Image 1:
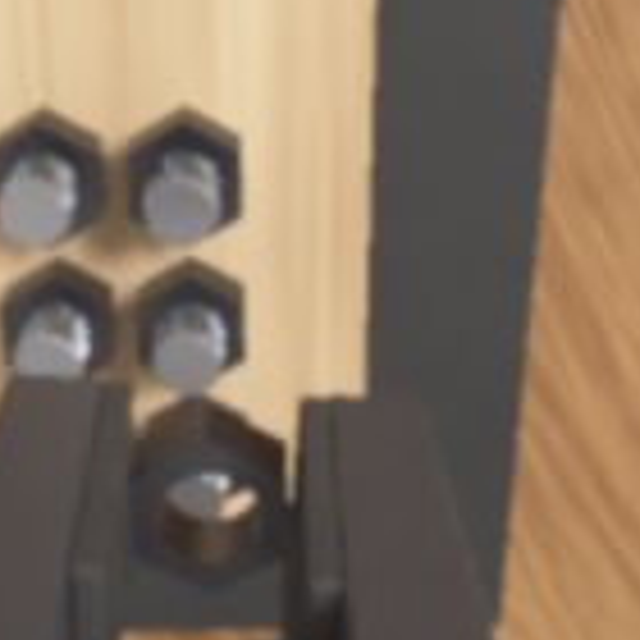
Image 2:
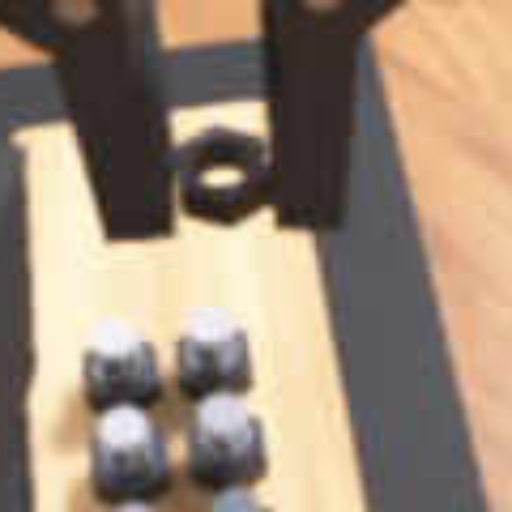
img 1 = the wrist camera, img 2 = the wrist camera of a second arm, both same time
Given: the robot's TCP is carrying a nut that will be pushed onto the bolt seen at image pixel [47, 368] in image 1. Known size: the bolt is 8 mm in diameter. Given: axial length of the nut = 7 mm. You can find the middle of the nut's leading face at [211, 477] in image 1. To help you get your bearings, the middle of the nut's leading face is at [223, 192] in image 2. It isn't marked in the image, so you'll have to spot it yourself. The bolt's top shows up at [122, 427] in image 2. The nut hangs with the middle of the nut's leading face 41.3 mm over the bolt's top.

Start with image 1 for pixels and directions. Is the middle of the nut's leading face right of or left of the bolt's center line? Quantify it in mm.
17.4 mm right
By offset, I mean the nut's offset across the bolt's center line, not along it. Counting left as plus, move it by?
17.4 mm
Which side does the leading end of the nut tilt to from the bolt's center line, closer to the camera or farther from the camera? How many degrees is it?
0°
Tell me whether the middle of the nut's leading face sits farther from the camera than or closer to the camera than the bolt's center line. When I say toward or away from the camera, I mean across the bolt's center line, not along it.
closer
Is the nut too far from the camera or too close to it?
Too close to the camera, by 14.1 mm.
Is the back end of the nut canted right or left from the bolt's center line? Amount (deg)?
0°
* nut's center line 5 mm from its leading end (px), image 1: [209, 508]
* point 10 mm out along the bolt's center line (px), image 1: [35, 410]
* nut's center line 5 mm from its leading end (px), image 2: [221, 169]
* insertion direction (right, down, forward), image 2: [-0.01, 0.58, 0.81]
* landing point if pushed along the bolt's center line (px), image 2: [240, 358]
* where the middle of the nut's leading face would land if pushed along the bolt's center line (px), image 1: [223, 283]
